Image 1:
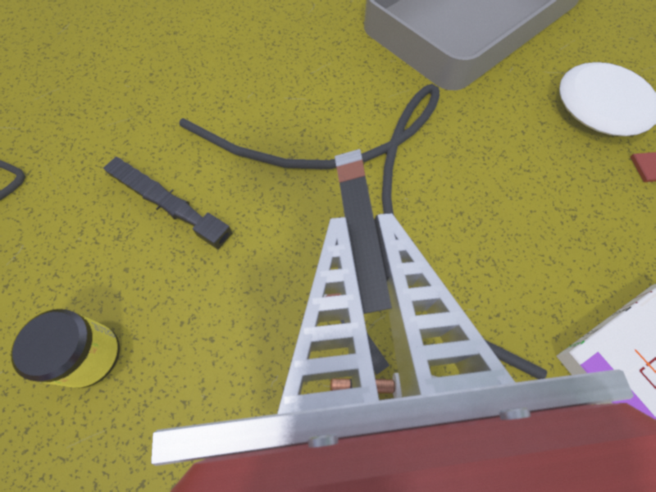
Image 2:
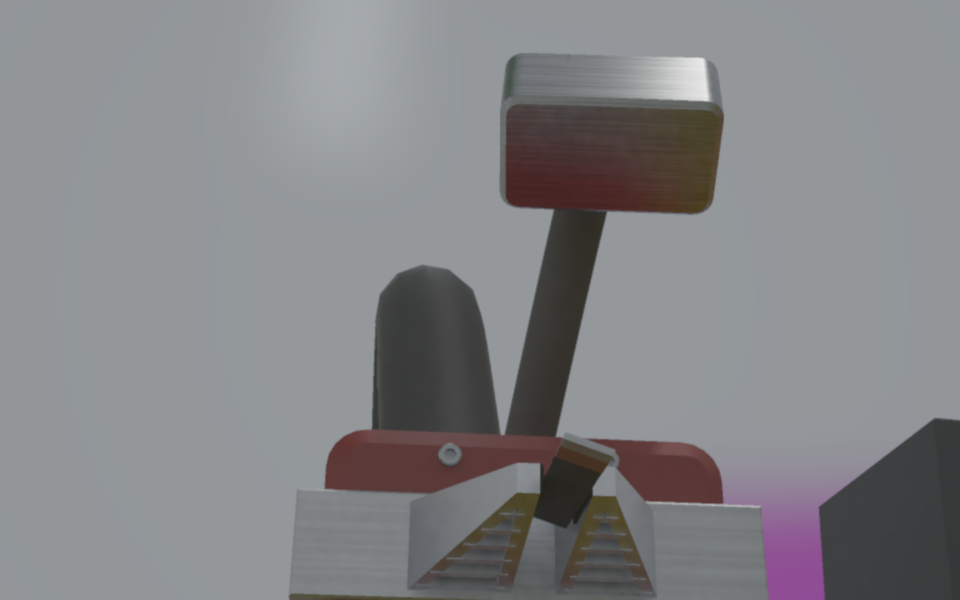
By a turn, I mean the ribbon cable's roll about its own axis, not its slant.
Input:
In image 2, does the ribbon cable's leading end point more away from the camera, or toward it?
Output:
toward
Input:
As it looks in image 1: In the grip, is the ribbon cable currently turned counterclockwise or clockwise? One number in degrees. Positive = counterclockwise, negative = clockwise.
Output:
+18
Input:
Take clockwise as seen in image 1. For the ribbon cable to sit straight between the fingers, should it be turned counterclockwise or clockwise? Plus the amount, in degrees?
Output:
clockwise, 18 deg
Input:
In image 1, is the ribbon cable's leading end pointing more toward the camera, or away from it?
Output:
away
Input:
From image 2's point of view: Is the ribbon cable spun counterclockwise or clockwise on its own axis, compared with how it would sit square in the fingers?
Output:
clockwise
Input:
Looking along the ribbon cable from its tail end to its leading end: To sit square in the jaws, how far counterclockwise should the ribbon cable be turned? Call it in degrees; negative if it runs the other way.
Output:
-18
